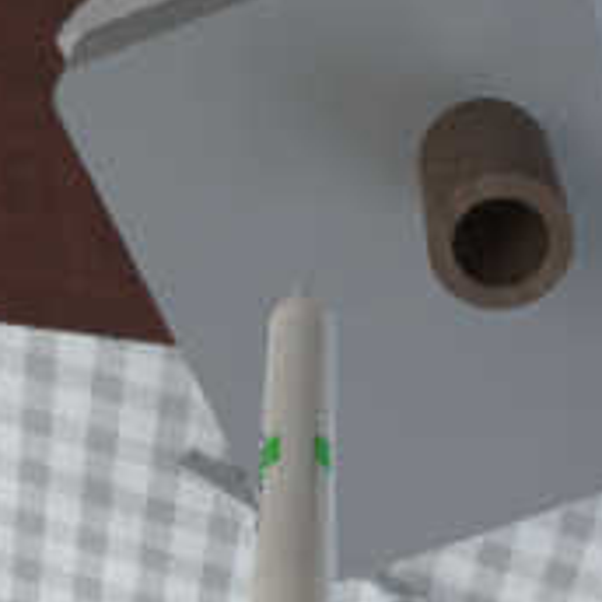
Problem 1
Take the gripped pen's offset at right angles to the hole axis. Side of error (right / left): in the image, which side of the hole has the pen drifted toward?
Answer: Left
